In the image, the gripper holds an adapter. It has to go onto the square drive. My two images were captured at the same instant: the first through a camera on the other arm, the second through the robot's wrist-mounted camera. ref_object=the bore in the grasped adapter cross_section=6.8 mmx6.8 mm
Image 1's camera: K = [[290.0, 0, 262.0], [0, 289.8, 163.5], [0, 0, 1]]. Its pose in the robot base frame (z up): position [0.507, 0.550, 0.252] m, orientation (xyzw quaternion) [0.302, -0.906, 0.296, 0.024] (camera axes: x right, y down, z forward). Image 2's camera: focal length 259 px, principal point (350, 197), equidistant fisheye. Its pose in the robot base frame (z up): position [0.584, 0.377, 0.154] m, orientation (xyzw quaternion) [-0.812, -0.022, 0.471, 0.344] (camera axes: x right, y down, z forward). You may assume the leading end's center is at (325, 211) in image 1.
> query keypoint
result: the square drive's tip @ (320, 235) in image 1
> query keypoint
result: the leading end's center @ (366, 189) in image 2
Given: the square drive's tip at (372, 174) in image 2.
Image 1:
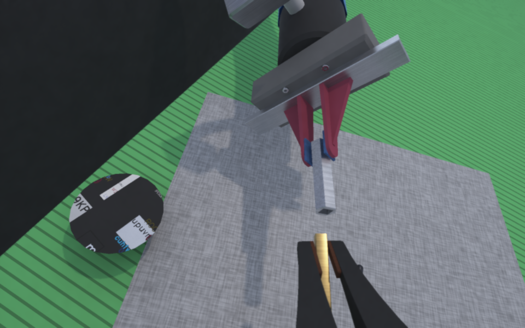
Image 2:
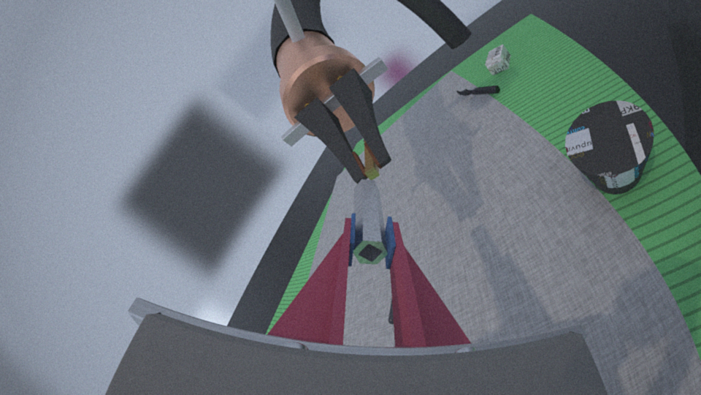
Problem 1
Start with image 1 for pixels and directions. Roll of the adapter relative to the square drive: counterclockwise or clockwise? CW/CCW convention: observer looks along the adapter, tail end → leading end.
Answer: counterclockwise
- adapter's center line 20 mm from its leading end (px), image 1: (323, 181)
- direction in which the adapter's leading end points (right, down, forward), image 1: [-0.04, 0.84, -0.54]
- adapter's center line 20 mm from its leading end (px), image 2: (368, 210)
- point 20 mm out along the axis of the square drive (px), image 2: (373, 191)
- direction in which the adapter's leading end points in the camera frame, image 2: [0.03, -0.50, 0.87]
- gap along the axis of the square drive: 14 mm
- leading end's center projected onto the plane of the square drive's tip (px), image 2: (366, 177)
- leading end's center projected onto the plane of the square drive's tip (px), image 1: (327, 235)
